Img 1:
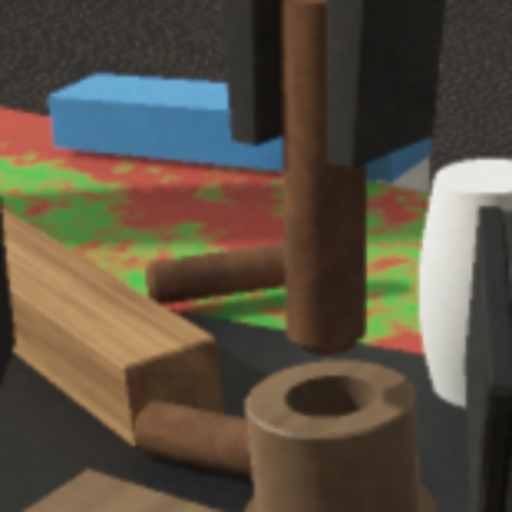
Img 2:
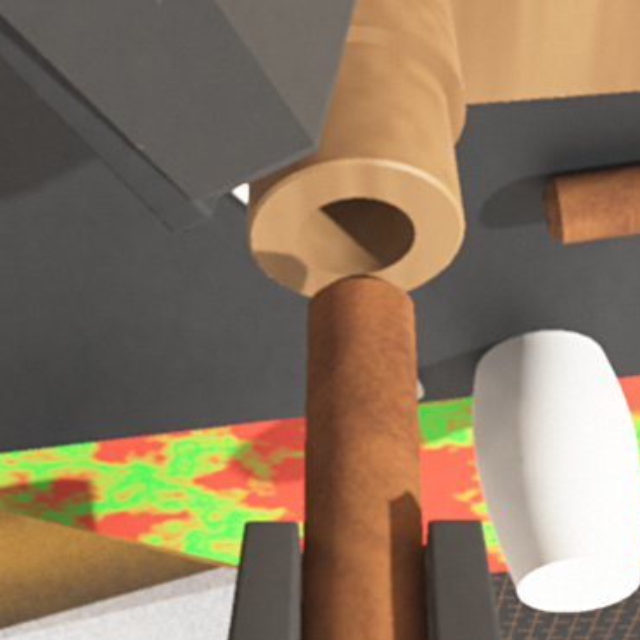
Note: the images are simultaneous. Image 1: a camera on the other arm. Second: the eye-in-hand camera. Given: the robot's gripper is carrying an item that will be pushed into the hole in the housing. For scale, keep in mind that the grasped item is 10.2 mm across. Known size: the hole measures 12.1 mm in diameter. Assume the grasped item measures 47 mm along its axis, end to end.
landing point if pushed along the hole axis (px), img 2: [356, 238]
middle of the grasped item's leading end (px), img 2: [360, 294]
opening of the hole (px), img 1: [330, 396]
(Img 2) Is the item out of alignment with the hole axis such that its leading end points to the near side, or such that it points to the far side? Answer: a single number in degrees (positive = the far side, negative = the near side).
-2.0
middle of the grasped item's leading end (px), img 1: [326, 344]
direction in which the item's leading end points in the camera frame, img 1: [-0.03, 0.91, 0.42]
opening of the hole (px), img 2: [356, 237]
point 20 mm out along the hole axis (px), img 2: [367, 405]
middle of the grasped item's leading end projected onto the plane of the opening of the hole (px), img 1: [330, 395]
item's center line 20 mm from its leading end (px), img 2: [362, 480]
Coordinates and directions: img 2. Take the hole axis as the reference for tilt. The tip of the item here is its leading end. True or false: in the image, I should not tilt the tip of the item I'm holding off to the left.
False
